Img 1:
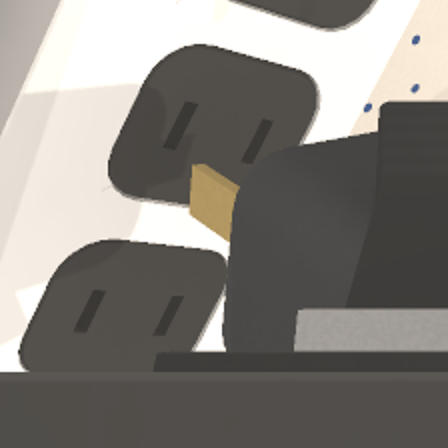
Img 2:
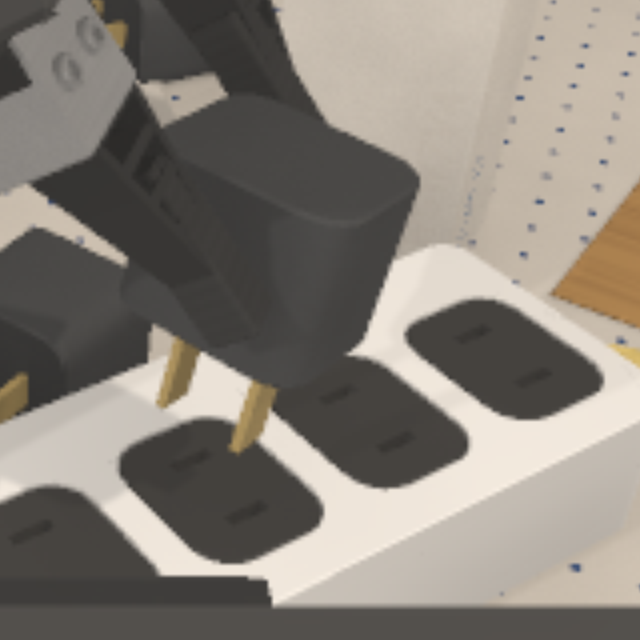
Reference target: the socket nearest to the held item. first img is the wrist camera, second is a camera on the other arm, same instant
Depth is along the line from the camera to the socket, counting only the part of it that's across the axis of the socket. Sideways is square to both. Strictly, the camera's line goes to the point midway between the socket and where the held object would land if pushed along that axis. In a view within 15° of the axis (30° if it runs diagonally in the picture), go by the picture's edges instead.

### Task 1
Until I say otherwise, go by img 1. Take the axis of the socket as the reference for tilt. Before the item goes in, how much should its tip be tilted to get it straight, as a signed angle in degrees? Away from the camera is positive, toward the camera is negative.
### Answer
-3.9°

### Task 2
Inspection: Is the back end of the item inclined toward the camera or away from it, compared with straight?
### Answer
The back end is inclined 3.9° toward the camera.

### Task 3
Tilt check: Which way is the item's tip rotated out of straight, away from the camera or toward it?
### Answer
The tip is rotated 3.9° away from the camera.

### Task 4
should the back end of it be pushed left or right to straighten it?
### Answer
left

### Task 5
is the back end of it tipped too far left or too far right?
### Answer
right

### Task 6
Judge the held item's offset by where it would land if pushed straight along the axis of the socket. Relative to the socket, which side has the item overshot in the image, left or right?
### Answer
Left

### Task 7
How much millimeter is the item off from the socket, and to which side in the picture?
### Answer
2 mm to the left

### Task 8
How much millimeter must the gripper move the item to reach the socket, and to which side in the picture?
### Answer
2 mm to the right

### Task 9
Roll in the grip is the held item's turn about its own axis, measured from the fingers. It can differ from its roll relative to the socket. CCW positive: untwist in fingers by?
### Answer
+20.0°

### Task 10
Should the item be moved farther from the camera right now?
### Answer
Yes

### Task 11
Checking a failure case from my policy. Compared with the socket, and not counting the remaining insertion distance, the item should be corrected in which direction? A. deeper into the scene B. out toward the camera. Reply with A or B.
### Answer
A

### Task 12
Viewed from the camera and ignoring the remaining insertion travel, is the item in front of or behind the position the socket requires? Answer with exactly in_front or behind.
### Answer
in_front

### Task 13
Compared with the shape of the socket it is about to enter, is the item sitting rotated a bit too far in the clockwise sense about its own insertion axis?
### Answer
No

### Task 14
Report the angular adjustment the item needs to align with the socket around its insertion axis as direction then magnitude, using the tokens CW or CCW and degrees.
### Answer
CW 18.0

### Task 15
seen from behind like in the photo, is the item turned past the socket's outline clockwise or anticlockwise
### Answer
anticlockwise
